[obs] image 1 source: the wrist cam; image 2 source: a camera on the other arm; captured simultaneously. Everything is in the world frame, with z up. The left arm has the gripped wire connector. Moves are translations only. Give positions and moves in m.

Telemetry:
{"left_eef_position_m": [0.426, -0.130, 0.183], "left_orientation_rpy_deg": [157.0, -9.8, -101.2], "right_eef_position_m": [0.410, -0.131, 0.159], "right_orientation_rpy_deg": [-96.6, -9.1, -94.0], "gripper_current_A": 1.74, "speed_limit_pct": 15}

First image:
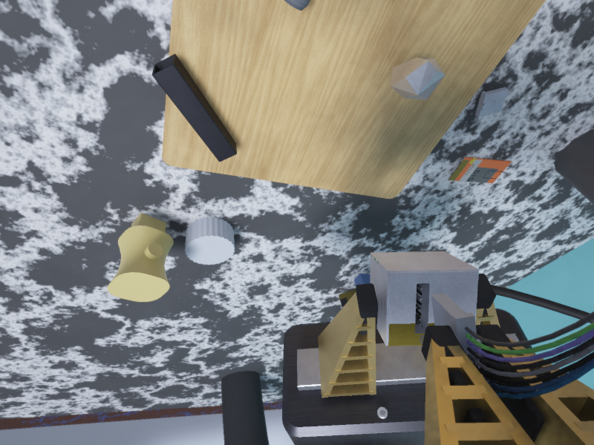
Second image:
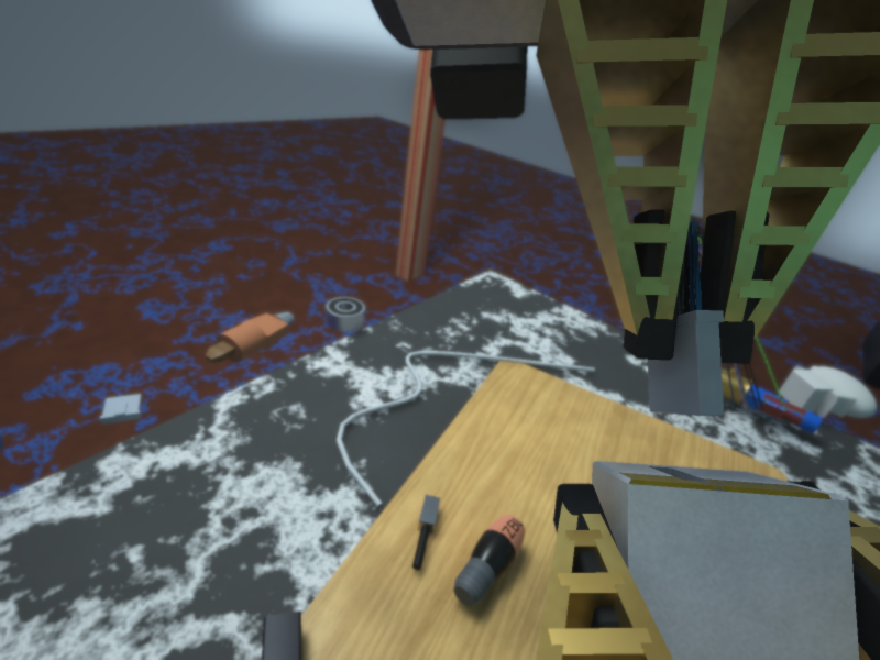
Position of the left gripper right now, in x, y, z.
[0.426, -0.130, 0.183]

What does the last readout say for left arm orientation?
[157.0, -9.8, -101.2]
